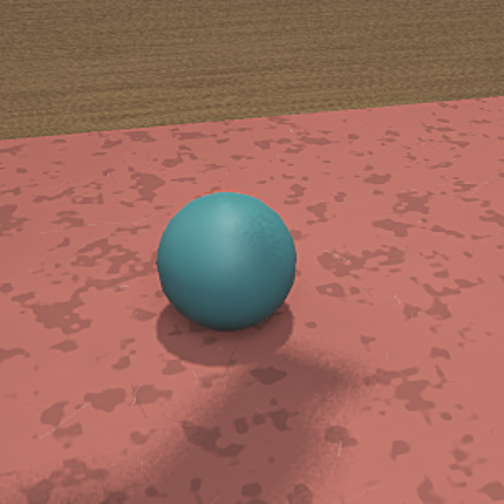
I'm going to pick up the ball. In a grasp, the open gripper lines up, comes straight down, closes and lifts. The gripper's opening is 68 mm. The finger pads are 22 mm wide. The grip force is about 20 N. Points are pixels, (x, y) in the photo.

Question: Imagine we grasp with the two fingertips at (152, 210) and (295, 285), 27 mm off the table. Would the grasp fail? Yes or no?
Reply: No
